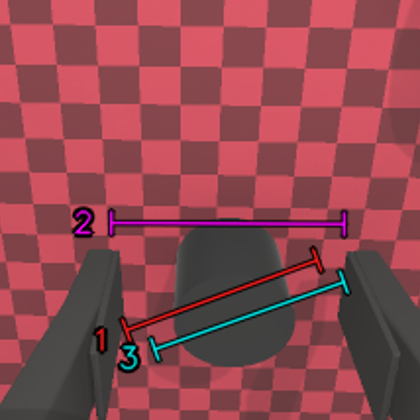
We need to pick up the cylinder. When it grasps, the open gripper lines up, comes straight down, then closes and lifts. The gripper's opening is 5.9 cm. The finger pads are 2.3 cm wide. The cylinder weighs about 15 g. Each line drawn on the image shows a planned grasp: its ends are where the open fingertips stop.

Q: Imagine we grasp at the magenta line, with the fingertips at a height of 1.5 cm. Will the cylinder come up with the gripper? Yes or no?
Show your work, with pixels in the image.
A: Open fingertips: (111, 223) and (344, 224)
Way in: clear.
The fingers overlap it by 0.8 cm from their tips.
They only catch its edge, so the first finger pushes it aside.
Answer: No
